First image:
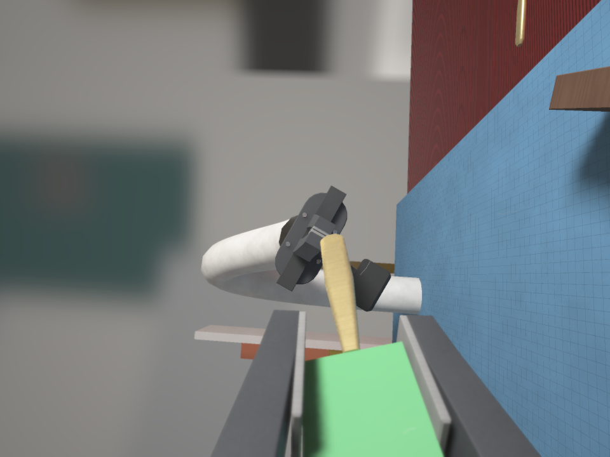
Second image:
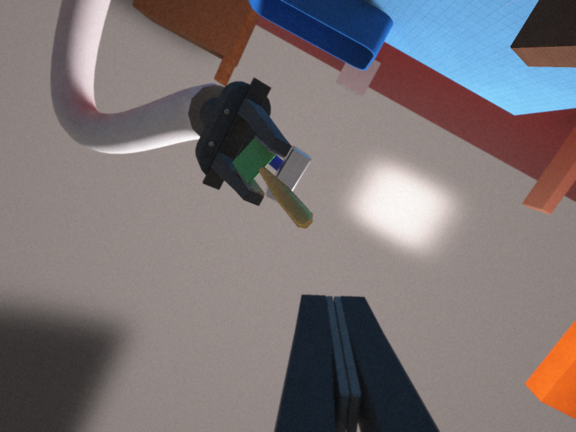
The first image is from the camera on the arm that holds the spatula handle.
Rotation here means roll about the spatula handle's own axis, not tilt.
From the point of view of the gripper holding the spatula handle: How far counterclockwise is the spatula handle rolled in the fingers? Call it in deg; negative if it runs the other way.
+16
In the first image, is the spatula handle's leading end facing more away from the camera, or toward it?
away
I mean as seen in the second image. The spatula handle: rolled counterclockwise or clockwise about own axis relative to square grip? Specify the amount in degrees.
clockwise, 16°
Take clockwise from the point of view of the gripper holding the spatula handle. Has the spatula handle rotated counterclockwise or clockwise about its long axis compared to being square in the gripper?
counterclockwise
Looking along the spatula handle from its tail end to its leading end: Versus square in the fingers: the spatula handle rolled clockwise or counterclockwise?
counterclockwise
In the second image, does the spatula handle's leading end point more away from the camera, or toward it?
toward
